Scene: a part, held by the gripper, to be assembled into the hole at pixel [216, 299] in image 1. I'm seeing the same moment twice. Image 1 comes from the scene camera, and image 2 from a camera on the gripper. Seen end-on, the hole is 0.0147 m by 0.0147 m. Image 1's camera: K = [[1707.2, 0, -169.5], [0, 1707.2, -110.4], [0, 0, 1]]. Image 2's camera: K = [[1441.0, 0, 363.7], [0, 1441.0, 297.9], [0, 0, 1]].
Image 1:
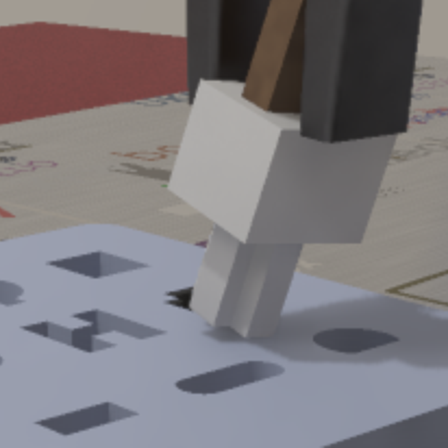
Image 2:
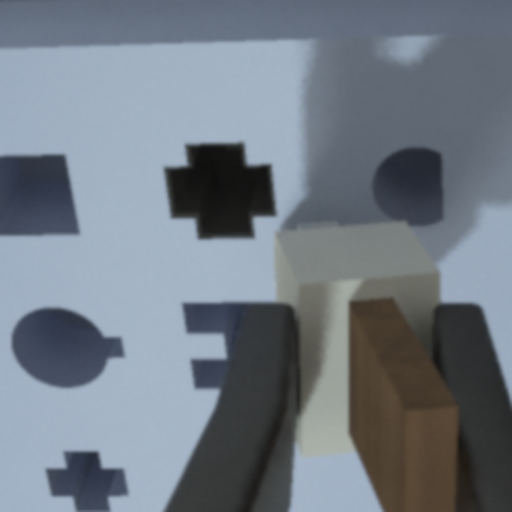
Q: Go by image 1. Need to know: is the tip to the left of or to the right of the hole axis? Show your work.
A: Tip at (231, 316), hole at (216, 299)
Gap along the axis ≈ 2.2 mm
Pushed straight in, it lands at (231, 330)
Its miss has a component of 14.7 px right
Scale that way ≈ 6.42 px/mm
Offset = 14.7 / 6.42 = 2.3 mm
Answer: right
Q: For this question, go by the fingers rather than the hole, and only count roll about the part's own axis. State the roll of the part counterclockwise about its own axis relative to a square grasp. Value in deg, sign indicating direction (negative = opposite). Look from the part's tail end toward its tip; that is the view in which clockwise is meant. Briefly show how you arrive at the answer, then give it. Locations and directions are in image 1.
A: Across its tip, its midline runs from (205, 297) to (257, 337)
Square in the fingers, that would run from (205, 297) to (257, 337)
So it's rolled about 0°
Answer: 0
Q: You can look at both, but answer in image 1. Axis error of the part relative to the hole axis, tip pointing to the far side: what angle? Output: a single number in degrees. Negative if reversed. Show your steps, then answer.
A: If it were straight, the part would be seen about 74° from end-on
It's seen about 68° from end-on
Its tail end leans 74 - 68 = 6° to the near side, so its tip points to the far side
Answer: +6
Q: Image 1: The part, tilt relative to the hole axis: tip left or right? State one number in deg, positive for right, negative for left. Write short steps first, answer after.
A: Tip at (231, 316)
30 mm back along its center line: (288, 138)
If it were straight, that would be at (228, 124)
The difference has a component of 59.7 px right
At about 6.76 px/mm, that's 59.7 / 6.76 = 8.8 mm
Its tail end leans asin(8.8 / 30) = 17° that way, so its tip points left
Answer: -17
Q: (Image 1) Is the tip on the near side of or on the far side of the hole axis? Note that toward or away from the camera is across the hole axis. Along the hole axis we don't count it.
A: near side
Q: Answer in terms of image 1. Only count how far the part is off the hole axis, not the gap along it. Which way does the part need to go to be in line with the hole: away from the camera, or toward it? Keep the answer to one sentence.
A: It needs to go away from the camera.
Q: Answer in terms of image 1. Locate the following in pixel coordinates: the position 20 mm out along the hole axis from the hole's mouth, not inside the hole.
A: (214, 179)
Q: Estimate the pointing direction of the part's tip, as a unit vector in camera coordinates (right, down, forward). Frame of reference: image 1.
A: [-0.24, 0.95, 0.21]
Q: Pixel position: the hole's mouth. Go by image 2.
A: (220, 191)
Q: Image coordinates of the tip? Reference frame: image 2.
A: (316, 261)
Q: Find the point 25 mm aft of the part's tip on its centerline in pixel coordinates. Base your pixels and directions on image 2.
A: (352, 332)
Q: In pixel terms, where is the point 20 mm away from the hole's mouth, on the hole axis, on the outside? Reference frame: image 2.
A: (198, 262)
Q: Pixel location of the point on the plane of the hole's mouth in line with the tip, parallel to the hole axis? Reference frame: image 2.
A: (318, 254)
